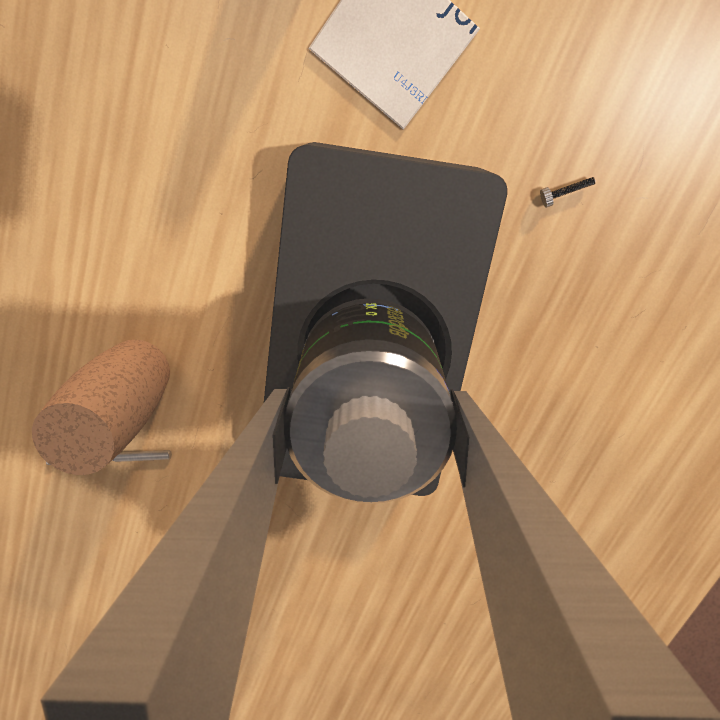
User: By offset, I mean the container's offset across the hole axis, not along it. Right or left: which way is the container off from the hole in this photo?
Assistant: It's off to the left.

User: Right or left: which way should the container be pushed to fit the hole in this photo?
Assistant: It should be pushed to the right.

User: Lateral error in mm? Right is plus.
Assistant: -1.7 mm
